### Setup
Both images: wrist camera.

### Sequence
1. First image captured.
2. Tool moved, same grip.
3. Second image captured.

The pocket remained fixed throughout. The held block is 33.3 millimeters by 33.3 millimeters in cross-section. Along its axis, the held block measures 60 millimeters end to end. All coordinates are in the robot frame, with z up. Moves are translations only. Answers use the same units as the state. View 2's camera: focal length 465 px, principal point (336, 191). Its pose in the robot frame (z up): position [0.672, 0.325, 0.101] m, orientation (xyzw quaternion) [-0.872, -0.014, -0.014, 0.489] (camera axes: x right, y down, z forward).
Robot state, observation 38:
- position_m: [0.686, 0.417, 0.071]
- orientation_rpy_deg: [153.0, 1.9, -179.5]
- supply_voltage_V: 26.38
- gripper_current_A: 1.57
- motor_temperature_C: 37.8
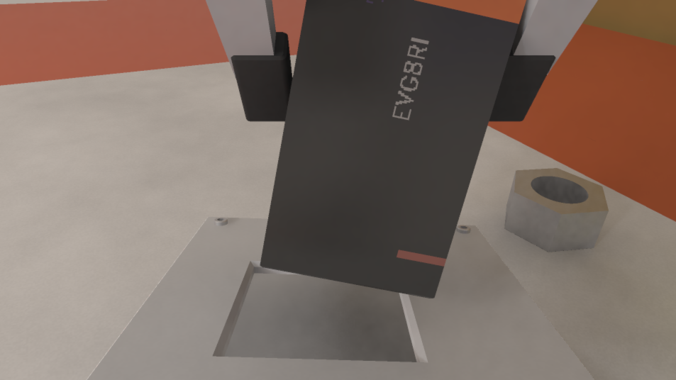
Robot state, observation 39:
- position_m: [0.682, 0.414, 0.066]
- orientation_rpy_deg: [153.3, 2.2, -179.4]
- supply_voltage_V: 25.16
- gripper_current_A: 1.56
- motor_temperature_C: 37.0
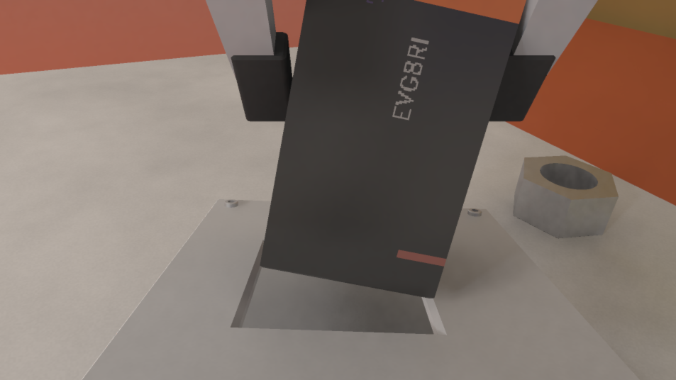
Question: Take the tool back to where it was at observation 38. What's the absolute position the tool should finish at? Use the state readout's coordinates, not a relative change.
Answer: [0.686, 0.417, 0.071]
